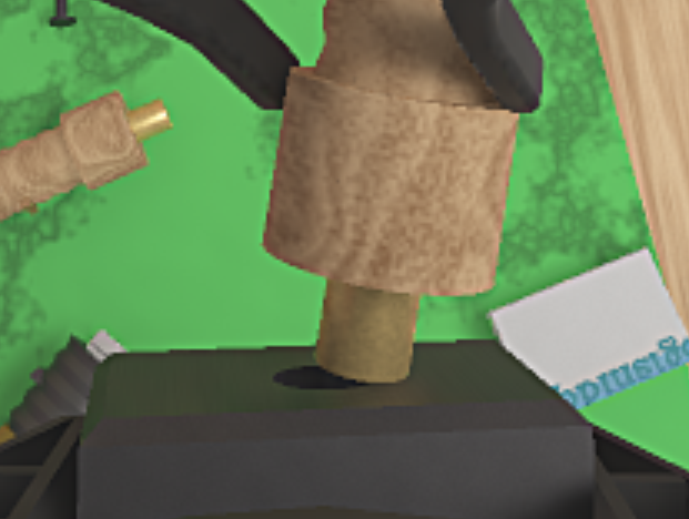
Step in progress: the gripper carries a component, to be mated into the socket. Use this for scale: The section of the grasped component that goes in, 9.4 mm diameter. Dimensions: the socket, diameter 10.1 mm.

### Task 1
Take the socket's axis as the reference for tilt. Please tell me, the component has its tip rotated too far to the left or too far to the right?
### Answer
Too far to the left.
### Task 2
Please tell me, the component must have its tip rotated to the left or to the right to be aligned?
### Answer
To the right.
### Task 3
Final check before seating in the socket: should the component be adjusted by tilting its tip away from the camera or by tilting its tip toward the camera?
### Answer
It should be adjusted by tilting its tip 4° toward the camera.
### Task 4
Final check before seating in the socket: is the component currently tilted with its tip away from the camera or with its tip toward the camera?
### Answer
It is tilted with its tip 4° away from the camera.
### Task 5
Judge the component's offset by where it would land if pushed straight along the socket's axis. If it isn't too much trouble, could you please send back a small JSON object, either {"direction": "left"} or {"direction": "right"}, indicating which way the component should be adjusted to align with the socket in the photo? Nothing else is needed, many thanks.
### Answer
{"direction": "left"}
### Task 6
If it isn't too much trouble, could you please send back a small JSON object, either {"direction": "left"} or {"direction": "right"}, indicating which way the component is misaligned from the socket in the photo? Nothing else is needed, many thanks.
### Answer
{"direction": "right"}
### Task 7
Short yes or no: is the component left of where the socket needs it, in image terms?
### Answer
No
